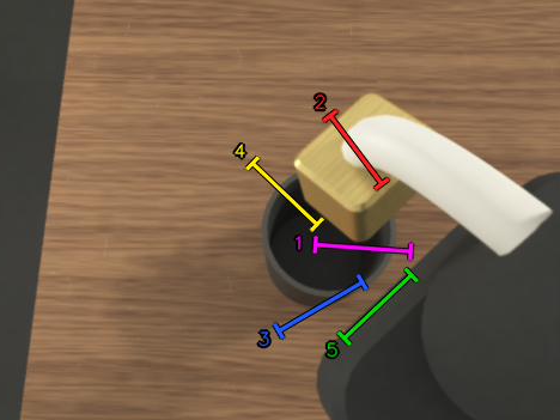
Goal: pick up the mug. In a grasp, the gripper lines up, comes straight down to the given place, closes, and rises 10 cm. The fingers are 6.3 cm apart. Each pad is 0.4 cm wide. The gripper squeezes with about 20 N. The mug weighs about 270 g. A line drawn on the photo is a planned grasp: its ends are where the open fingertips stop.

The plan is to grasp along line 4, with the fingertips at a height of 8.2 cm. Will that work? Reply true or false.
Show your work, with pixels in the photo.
Open fingertips: [252, 163] and [317, 224]
Way in: clear.
The fingers overlap it by 2.2 cm from their tips.
Width at the pads: 0.3 cm
Once gripped, the pads press on it head-on.
Weight: about 270 g
Center of mass: [326, 242], 4.2 cm horizontally from the middle of where it's gripped
The pads can hold that.
Answer: true
